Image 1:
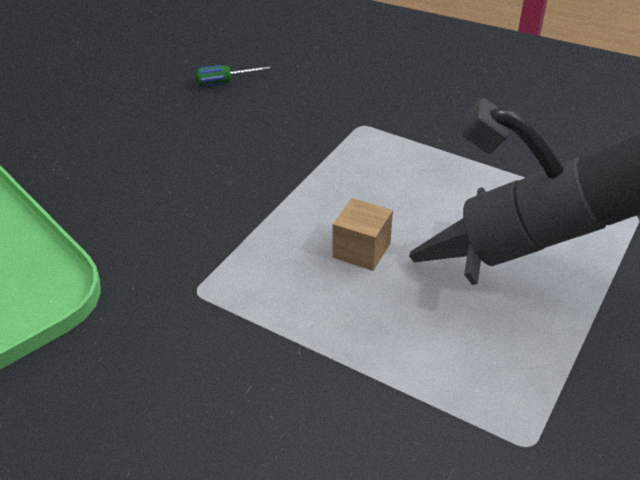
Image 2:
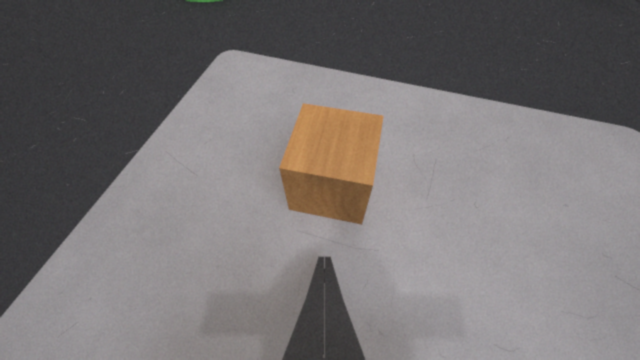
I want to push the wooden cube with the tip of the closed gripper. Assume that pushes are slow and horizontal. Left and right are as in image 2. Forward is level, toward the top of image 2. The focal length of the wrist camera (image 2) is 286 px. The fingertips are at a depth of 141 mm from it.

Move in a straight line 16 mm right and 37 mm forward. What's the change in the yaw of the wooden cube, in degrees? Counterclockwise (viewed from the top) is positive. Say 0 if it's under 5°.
21
